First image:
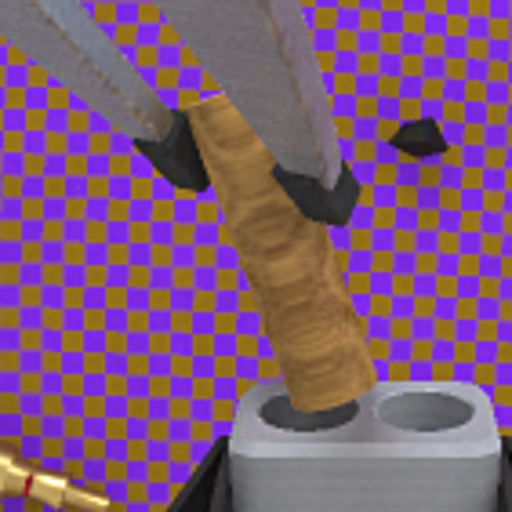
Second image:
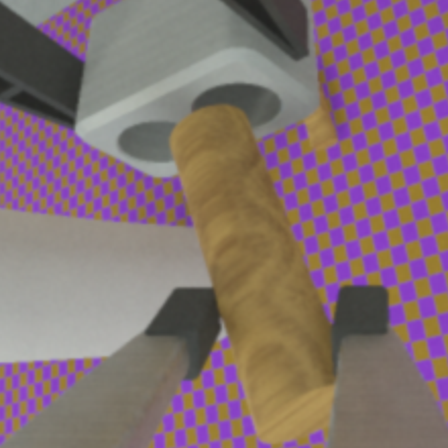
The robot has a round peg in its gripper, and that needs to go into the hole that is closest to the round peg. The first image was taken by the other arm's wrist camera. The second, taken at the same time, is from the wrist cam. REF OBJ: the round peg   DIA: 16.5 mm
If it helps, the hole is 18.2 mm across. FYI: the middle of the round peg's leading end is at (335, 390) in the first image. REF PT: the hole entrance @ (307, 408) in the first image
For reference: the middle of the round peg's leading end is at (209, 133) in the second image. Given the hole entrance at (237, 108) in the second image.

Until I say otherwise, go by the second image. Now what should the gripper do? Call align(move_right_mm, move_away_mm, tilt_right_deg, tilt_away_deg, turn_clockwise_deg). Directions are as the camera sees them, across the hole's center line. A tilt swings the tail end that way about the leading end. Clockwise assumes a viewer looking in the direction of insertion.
align(5.8, -1.4, -16, 9, 0)
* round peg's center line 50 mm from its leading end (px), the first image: (243, 130)
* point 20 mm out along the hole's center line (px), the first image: (305, 307)
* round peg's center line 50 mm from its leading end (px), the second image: (292, 369)
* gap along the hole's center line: 4.9 mm
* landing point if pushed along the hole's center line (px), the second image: (210, 112)
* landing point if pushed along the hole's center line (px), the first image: (335, 414)
